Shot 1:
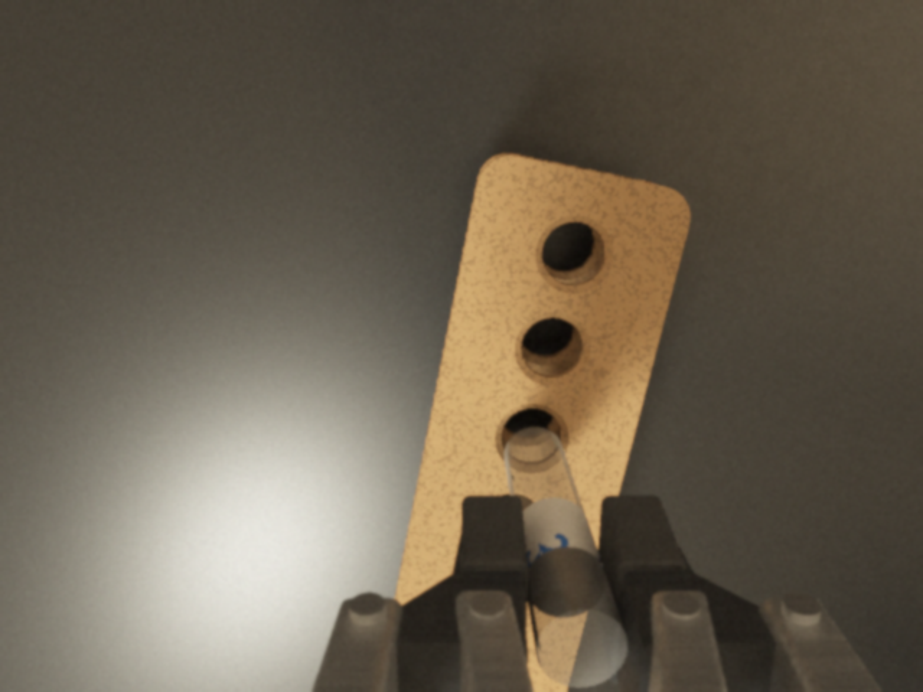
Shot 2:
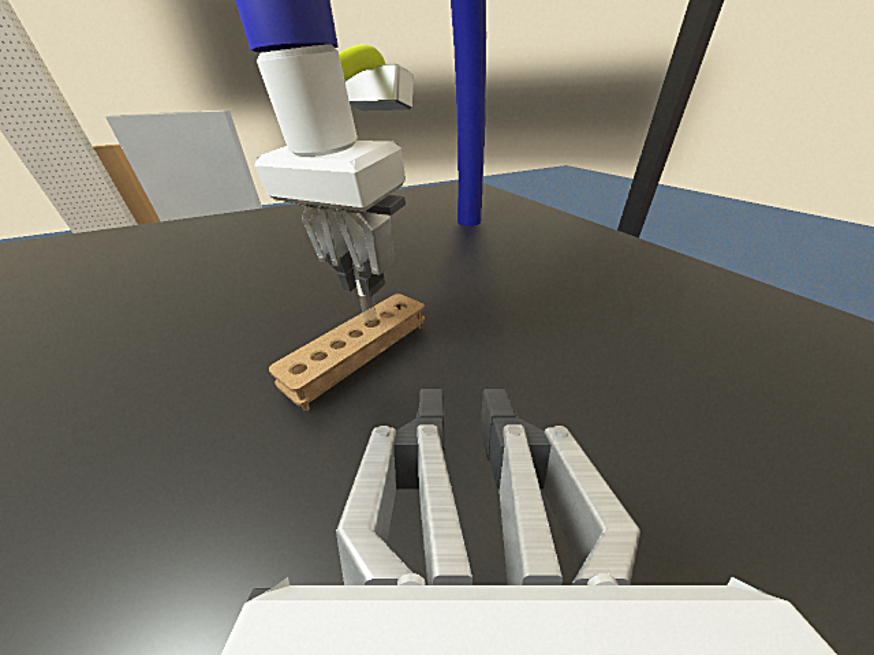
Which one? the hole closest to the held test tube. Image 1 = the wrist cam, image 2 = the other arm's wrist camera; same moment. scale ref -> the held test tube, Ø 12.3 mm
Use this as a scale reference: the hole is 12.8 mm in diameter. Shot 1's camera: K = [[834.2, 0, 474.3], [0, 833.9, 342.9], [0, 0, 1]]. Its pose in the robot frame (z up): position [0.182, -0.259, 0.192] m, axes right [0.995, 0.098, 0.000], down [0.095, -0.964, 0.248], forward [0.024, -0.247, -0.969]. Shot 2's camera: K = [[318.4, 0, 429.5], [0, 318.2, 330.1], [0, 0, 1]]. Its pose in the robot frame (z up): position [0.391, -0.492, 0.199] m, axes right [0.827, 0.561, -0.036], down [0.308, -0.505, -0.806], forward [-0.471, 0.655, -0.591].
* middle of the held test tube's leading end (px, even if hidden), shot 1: (533, 453)
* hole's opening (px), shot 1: (532, 438)
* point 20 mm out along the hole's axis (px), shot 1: (539, 477)
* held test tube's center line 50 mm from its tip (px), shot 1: (568, 595)
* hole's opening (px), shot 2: (372, 322)
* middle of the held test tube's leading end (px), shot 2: (370, 320)
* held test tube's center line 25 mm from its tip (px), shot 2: (366, 298)
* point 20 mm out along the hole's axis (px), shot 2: (369, 305)
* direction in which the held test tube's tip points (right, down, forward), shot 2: [0.03, 0.77, 0.64]
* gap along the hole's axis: 0.38 cm
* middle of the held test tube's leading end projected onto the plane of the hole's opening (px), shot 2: (371, 323)
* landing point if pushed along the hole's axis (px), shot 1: (532, 446)

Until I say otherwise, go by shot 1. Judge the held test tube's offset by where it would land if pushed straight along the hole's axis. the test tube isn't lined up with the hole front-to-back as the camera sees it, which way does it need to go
forward, toward the camera

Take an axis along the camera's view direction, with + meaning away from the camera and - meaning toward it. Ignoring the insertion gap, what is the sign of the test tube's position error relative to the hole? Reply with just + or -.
+

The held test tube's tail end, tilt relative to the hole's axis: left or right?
right

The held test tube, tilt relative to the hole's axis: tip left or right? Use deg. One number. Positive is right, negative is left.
-2

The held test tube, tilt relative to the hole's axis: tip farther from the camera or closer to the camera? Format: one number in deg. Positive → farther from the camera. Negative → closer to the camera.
-3
